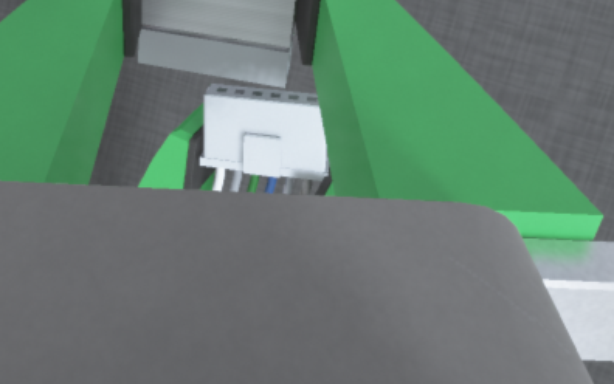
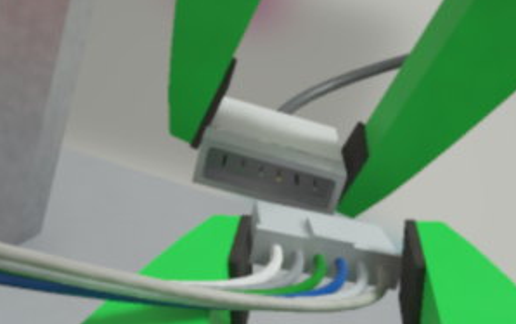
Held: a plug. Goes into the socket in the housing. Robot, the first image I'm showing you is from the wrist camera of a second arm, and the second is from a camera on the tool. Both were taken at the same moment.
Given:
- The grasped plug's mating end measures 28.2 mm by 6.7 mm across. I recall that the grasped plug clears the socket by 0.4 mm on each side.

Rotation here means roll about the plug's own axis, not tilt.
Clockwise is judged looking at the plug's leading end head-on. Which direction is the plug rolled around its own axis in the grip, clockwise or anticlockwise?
Anticlockwise
